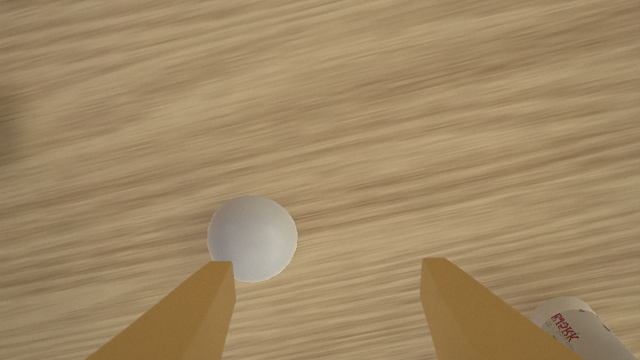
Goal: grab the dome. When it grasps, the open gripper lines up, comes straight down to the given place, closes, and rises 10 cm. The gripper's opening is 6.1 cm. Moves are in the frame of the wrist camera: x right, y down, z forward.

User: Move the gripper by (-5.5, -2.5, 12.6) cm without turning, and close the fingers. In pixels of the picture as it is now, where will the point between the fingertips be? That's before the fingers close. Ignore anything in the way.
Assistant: (233, 191)

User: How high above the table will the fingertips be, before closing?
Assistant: 1.5 cm

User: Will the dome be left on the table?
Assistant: Yes.

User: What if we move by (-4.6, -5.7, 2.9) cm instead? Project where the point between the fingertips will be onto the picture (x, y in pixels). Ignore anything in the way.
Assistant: (210, 115)

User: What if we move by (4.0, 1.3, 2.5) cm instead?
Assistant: (431, 297)
